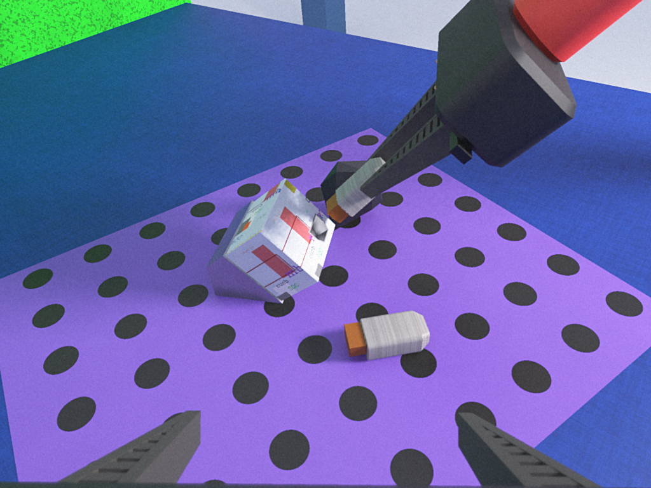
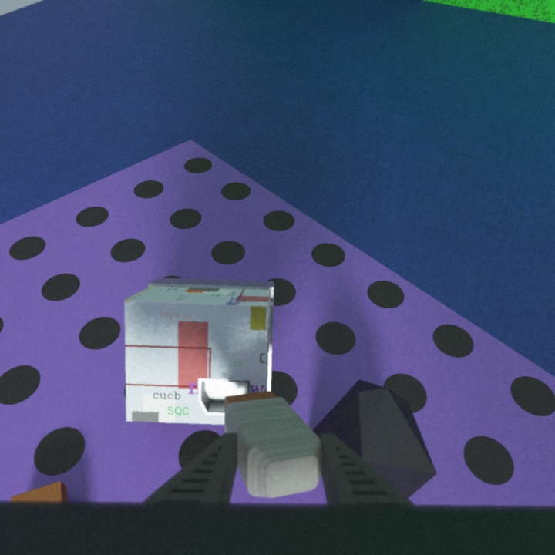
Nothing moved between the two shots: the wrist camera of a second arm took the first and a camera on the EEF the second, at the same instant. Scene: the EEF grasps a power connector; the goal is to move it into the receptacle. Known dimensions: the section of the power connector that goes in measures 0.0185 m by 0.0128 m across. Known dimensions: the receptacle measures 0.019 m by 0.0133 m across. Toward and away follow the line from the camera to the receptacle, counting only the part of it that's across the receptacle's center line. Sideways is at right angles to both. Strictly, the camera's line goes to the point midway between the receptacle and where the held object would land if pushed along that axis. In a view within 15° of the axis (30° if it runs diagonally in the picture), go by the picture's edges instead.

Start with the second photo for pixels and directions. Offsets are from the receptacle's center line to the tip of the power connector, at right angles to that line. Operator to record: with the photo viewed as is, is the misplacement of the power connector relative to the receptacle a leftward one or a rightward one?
Rightward

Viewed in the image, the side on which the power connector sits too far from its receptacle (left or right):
Right

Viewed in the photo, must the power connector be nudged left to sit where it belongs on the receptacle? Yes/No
Yes

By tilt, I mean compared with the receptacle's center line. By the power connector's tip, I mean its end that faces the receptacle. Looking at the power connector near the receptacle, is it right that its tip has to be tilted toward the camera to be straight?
Yes

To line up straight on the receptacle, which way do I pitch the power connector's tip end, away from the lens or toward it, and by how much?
Toward the lens, 6°

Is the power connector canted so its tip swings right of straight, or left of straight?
Left
